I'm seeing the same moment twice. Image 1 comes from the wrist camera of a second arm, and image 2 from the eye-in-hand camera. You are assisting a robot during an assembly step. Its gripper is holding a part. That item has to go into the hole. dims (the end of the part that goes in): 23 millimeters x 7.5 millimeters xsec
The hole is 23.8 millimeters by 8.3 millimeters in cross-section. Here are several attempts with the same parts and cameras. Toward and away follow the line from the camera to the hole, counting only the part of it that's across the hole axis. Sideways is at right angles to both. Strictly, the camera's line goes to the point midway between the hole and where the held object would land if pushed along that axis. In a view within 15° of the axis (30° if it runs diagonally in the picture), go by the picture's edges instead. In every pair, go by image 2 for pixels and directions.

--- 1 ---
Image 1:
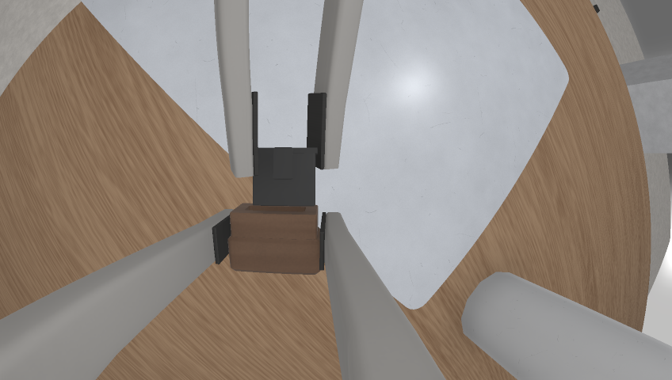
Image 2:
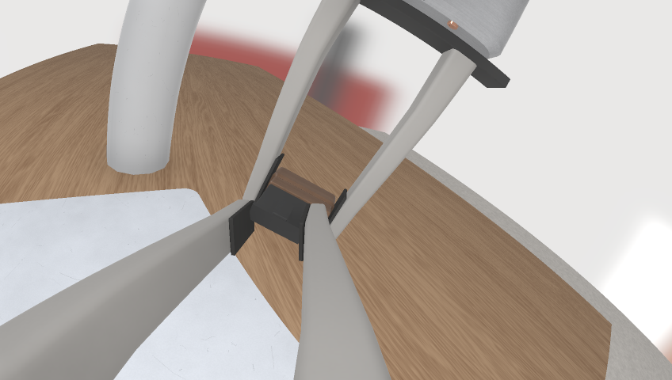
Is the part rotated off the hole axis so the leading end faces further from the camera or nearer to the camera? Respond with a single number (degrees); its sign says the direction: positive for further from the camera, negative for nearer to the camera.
-9

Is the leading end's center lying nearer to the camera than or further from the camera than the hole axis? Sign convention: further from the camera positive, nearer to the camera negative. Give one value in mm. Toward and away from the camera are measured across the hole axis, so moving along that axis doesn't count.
-5.6

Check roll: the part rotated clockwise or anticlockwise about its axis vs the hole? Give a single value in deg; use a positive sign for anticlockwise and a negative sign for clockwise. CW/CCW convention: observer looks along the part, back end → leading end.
0
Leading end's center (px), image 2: x=288, y=200
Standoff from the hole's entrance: 2.6 mm

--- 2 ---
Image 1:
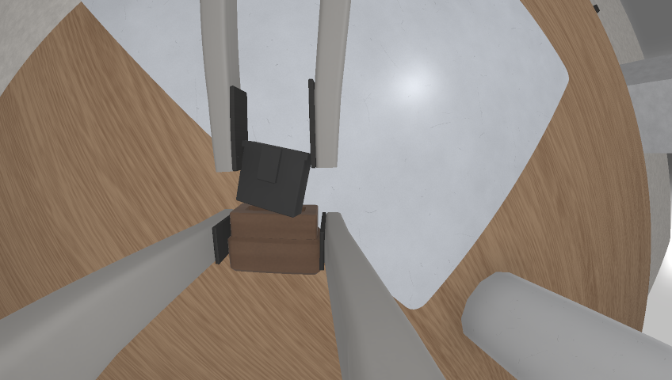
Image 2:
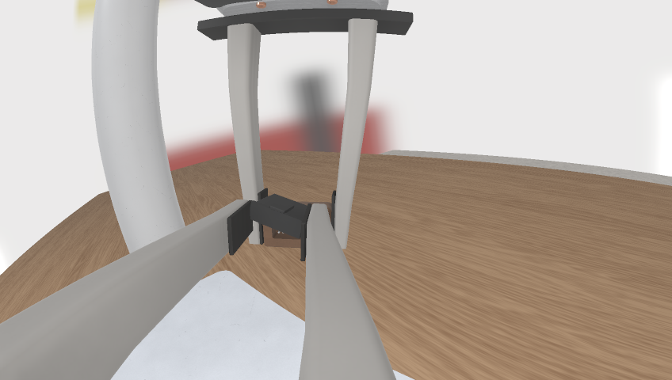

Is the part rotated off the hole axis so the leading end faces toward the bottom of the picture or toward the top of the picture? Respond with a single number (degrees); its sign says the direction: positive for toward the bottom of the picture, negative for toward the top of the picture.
0

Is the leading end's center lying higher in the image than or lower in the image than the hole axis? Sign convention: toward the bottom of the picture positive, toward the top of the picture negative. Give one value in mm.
-13.4

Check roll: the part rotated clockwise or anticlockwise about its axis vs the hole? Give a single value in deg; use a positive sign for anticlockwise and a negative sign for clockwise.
-16
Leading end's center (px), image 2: x=293, y=208
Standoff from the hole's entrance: 3.6 mm
